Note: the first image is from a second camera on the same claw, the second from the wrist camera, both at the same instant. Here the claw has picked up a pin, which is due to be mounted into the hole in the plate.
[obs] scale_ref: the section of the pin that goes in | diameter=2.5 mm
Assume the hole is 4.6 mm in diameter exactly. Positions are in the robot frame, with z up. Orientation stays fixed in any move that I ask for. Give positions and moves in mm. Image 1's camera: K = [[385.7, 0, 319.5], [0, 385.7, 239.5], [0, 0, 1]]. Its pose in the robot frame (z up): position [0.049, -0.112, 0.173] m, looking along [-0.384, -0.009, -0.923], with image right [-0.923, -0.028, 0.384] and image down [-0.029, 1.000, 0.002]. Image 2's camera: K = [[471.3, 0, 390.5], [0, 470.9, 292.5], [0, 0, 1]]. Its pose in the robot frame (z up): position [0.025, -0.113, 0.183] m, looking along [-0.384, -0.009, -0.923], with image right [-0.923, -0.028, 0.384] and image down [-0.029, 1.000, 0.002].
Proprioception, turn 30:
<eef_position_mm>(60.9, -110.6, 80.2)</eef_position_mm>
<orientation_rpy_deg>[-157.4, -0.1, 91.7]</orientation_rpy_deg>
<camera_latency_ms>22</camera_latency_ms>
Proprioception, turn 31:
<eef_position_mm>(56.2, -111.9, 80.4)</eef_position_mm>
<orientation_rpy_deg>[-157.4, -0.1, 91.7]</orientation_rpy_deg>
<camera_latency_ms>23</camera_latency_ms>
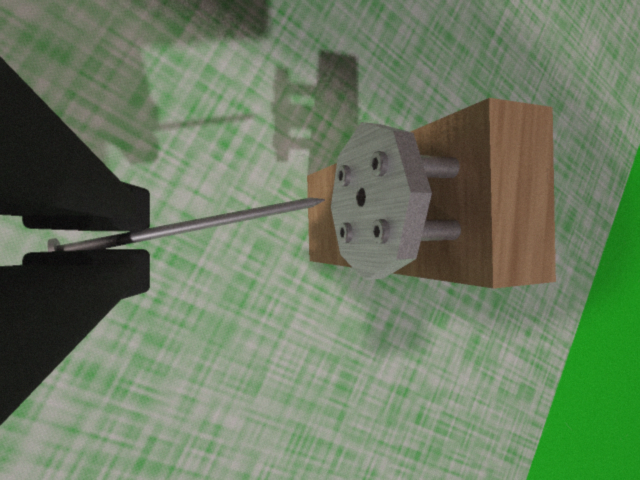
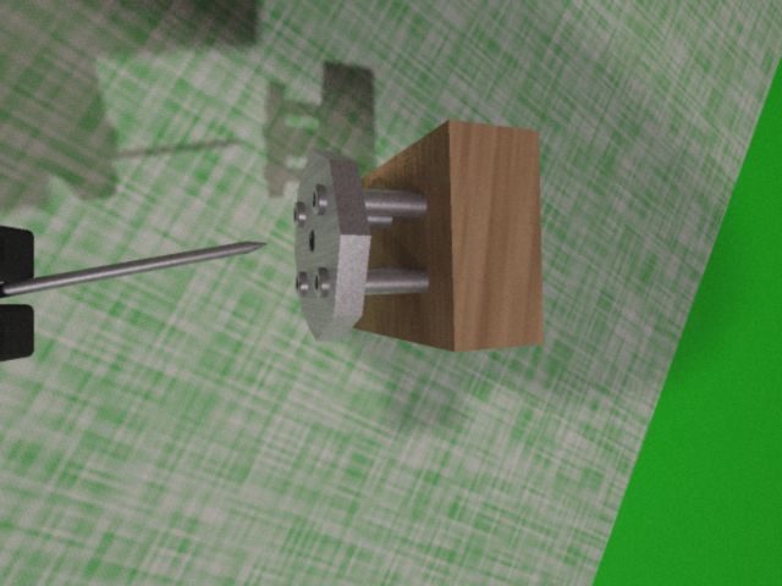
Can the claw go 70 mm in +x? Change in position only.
(70.0, 0.0, 0.0)
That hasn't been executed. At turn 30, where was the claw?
(60.9, -110.6, 80.2)
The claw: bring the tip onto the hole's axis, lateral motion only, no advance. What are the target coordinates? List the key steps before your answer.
Now at (56.2, -111.9, 80.4)
Move by (0.0, -0.4, 2.7)
x: 56.2 + 0.0 = 56.2
y: -111.9 - 0.4 = -112.3
z: 80.4 + 2.7 = 83.1
Answer: (56.2, -112.3, 83.1)
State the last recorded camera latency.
23 ms
